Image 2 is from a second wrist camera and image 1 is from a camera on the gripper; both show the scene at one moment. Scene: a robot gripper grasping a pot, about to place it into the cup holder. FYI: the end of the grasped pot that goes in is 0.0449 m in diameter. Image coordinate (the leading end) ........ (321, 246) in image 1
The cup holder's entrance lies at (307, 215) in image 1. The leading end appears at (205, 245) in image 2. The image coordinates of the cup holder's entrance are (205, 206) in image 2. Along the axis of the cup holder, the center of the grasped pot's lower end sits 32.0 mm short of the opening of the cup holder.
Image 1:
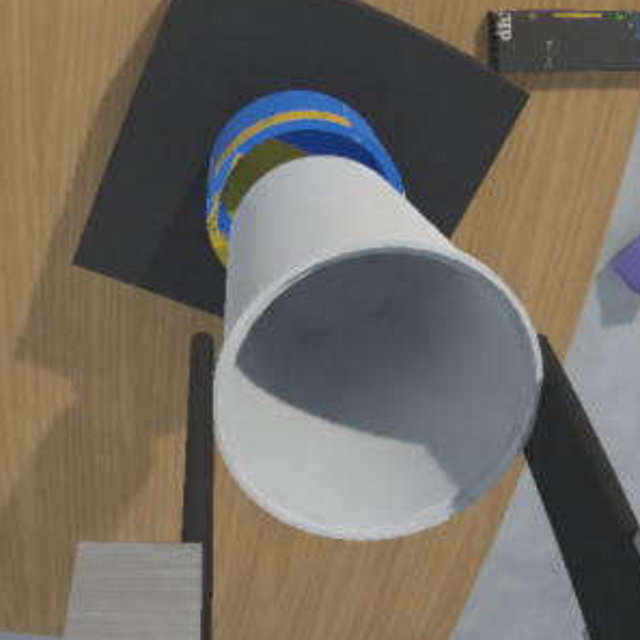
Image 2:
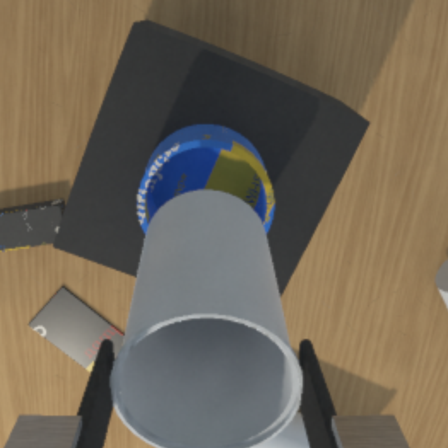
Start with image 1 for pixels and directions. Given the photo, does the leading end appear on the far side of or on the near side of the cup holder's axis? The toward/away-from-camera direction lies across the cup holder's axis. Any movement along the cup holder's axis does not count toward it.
Near side

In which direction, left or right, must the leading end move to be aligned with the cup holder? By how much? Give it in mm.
Left, 1 mm

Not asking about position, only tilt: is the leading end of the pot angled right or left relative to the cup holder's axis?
Left

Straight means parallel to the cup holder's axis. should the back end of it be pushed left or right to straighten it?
left

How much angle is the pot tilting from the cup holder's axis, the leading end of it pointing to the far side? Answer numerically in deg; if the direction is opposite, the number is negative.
7

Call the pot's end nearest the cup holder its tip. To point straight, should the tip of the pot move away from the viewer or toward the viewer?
toward
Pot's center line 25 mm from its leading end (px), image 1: (334, 280)
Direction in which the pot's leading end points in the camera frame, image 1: [0.00, -0.43, 0.90]
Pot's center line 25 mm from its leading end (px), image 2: (206, 281)
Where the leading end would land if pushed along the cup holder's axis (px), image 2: (205, 217)
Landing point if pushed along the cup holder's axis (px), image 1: (308, 200)
